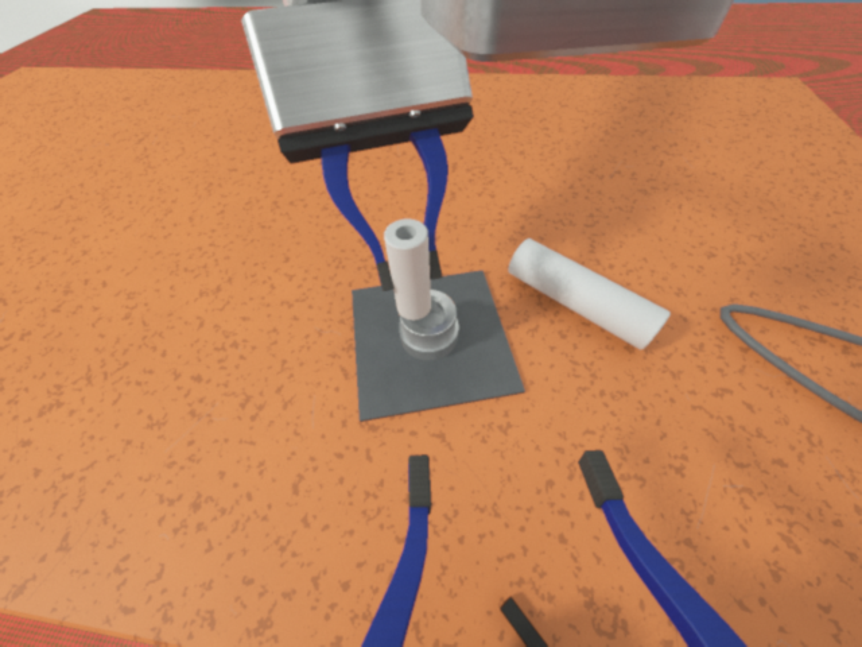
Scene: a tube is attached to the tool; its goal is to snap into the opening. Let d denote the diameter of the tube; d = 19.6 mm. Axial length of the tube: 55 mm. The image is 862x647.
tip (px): (414, 305)
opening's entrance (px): (427, 311)
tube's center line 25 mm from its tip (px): (410, 276)
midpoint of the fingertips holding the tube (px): (412, 284)
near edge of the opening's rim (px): (429, 325)
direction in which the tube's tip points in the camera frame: [0.04, 0.56, 0.82]
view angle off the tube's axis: 37°
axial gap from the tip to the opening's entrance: 13.0 mm
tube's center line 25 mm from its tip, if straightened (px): (410, 276)
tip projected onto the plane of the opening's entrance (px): (415, 318)
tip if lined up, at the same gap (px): (426, 298)
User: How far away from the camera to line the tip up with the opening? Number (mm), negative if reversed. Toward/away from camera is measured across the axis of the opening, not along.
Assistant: 4.8
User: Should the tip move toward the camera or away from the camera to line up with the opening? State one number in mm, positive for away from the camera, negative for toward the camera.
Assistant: 4.8
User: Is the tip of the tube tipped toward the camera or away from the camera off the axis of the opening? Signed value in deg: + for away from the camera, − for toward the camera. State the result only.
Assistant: 0
